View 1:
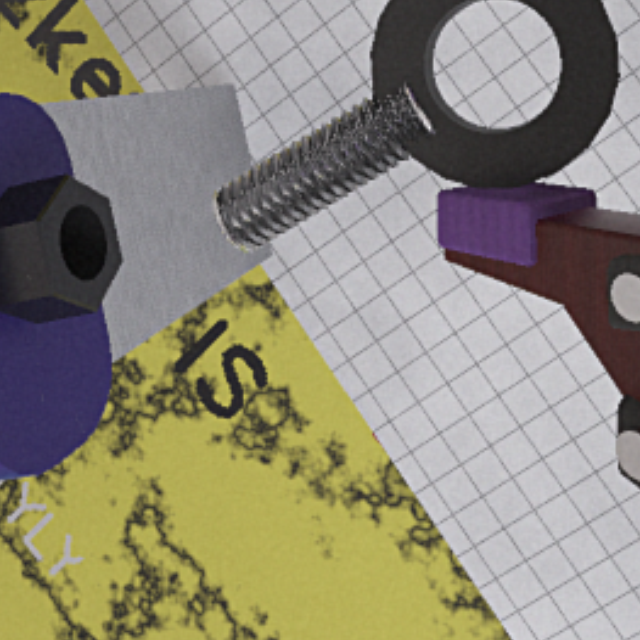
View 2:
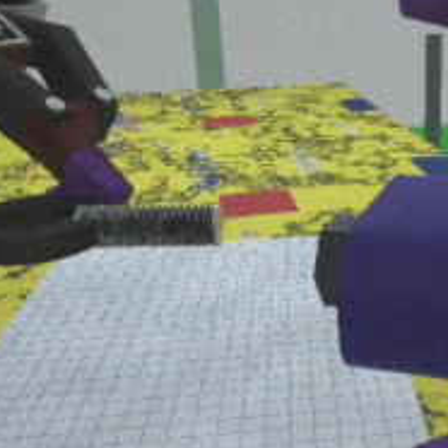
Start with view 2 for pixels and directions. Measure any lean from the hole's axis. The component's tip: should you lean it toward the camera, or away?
toward

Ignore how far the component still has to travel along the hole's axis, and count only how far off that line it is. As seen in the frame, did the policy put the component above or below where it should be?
Above

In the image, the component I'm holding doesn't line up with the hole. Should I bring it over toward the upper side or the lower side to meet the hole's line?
lower

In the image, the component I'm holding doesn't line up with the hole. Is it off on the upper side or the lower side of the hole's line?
upper

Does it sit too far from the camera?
No.

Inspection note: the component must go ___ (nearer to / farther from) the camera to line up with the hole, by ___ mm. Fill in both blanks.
Farther from, 1.4 mm

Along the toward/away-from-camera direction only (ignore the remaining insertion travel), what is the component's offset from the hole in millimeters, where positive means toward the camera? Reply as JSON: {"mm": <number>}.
{"mm": 1.4}

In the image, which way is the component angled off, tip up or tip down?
Tip up

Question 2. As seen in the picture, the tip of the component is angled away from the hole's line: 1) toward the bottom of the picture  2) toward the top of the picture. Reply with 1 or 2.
2

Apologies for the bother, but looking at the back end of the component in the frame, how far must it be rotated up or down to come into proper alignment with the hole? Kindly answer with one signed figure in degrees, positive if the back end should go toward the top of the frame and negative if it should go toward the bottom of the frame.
+7°
